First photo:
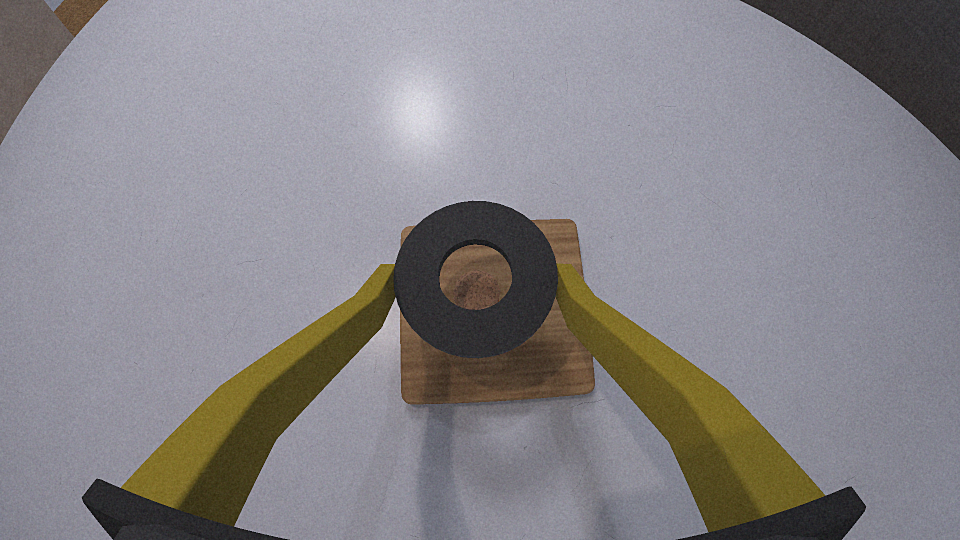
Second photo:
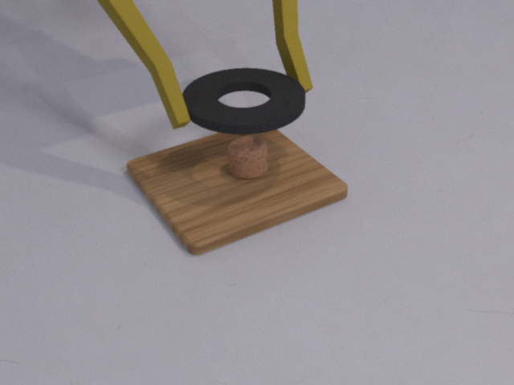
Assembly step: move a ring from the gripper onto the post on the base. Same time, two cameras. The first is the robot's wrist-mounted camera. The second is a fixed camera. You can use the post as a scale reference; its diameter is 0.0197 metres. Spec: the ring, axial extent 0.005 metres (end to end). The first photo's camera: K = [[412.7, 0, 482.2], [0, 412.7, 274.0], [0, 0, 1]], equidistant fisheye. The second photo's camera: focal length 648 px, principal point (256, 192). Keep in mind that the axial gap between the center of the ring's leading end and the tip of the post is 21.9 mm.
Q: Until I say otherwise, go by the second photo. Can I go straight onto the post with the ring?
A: Yes. It's lined up and straight, so push it straight on.
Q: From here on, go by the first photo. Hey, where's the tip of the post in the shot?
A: (476, 291)
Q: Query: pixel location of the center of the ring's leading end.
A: (475, 278)
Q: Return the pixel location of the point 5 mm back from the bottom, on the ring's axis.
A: (475, 273)
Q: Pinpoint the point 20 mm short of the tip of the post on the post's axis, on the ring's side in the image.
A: (475, 276)
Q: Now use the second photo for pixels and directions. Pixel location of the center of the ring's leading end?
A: (244, 103)
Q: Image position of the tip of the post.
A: (247, 143)
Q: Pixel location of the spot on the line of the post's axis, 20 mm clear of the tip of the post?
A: (245, 108)
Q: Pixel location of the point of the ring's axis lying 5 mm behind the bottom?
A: (243, 94)
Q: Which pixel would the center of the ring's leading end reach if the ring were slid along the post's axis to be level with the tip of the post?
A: (246, 142)
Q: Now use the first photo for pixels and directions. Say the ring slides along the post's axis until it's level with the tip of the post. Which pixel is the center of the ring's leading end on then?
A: (476, 293)
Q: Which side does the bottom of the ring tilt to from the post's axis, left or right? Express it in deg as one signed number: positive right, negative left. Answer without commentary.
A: 1
